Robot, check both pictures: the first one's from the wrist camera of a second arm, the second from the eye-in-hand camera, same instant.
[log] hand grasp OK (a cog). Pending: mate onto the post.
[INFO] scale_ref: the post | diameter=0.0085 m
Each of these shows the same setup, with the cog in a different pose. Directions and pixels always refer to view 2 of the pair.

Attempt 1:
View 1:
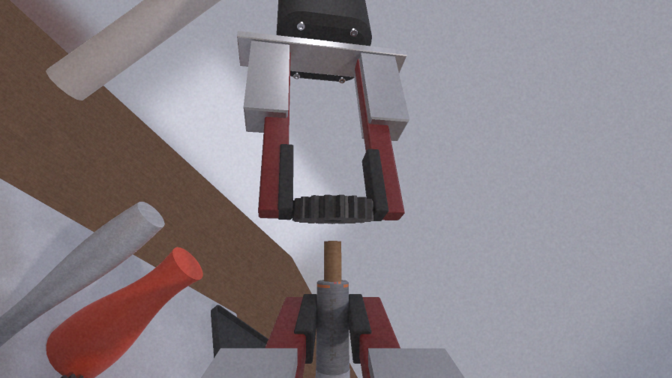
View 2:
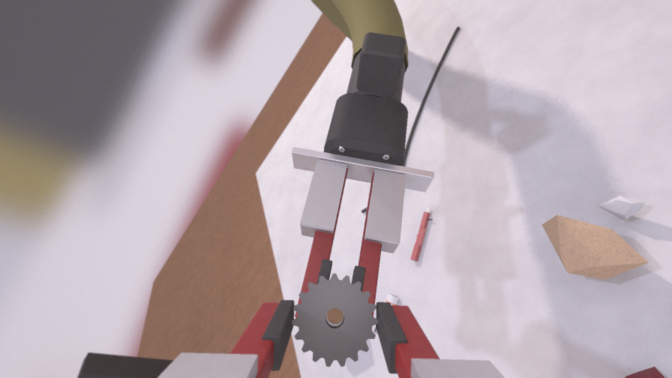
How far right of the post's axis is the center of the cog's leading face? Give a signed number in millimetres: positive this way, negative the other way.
0
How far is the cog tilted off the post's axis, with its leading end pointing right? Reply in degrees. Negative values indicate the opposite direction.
0
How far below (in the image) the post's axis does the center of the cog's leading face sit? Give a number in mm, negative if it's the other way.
0
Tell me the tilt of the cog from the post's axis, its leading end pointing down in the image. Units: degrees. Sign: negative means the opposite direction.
0
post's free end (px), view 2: (334, 315)

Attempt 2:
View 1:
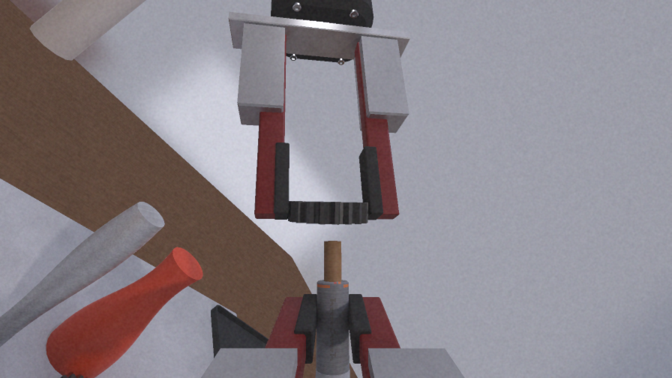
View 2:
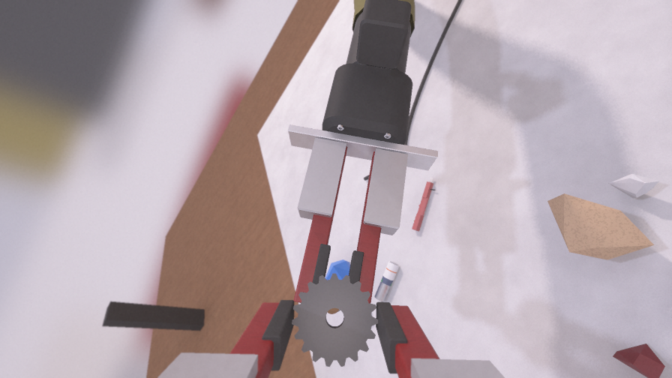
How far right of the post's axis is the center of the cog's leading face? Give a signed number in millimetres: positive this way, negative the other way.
2
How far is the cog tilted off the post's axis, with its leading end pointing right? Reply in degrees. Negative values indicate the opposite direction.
0
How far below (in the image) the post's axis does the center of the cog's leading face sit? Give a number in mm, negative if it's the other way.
3
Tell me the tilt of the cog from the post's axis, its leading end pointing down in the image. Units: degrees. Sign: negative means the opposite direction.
9
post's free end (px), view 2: (331, 305)

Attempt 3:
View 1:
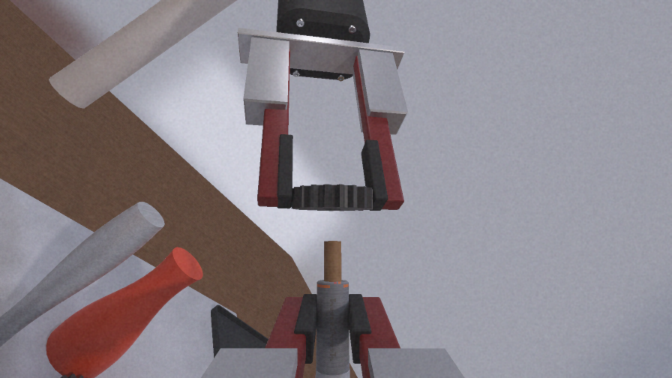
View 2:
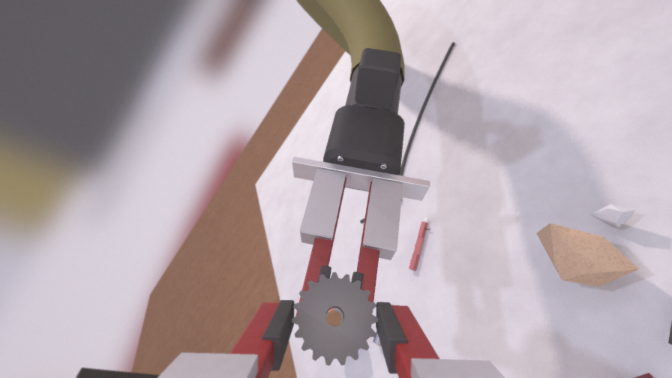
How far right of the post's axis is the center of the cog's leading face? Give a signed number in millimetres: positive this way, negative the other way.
1
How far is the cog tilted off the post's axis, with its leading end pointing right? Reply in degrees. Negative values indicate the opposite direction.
0
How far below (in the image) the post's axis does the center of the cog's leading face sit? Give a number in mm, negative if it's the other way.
-1
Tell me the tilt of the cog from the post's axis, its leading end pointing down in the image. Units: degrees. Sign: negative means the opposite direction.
4
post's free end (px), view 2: (333, 318)

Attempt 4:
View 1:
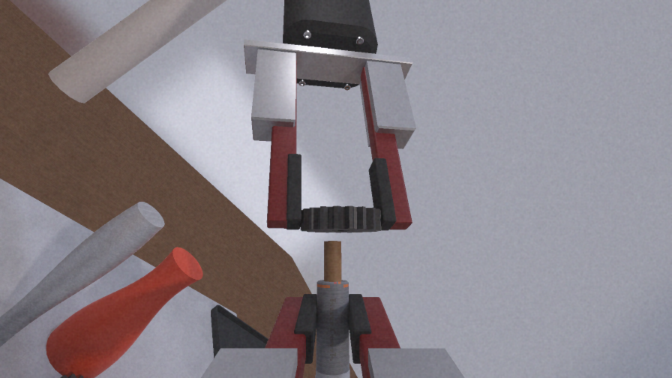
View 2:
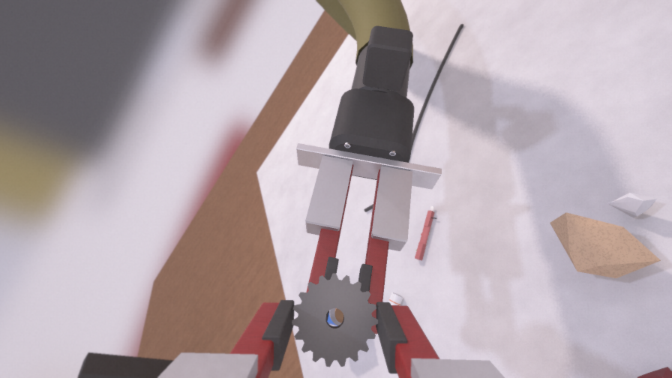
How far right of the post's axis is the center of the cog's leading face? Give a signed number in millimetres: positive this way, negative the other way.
-4
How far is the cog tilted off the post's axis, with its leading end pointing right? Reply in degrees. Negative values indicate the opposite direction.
0
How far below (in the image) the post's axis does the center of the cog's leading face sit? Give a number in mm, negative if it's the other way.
1
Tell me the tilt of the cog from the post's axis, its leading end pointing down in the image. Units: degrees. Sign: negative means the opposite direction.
0
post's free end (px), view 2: (343, 314)

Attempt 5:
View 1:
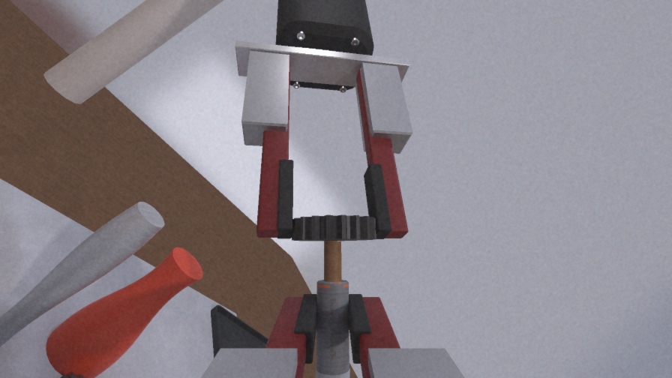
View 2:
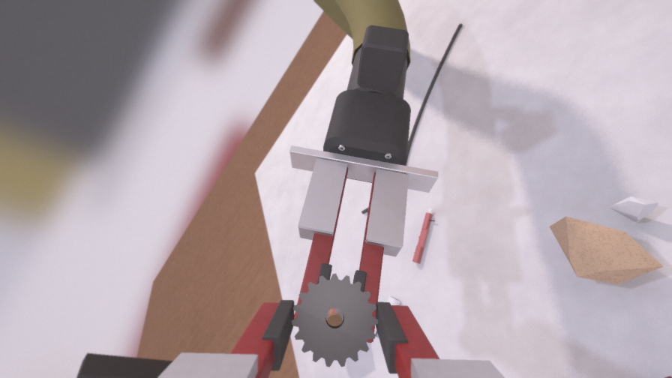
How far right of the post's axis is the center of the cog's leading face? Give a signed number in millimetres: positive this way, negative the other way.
0
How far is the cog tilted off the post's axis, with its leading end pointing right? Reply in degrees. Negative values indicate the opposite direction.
-1
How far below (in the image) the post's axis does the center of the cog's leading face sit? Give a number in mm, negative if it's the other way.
-3
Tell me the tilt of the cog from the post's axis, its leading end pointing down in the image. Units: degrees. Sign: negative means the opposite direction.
0
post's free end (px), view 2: (334, 324)
